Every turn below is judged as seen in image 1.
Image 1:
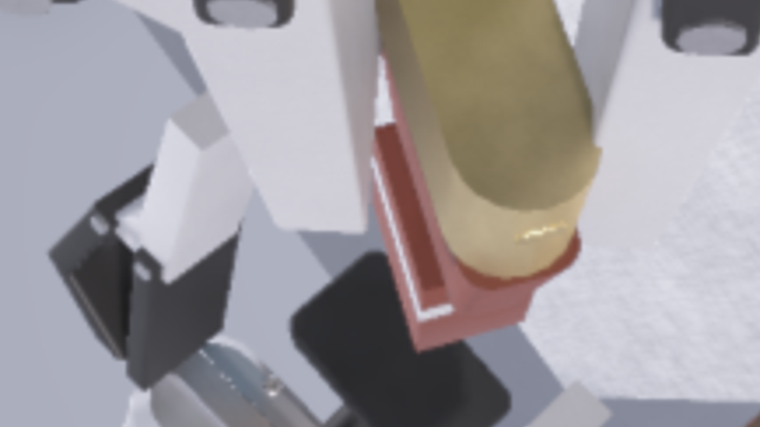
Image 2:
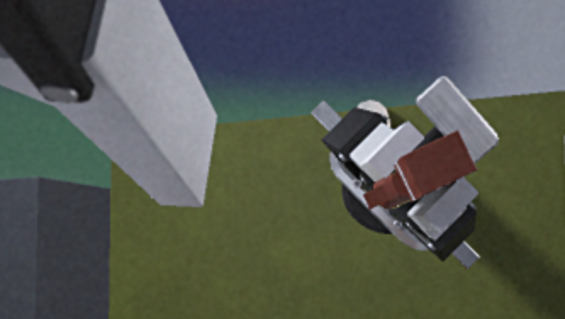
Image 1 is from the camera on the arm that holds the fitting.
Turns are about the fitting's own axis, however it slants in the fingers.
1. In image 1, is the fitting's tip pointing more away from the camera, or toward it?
Away
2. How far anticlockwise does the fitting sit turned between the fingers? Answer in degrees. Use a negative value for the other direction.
20
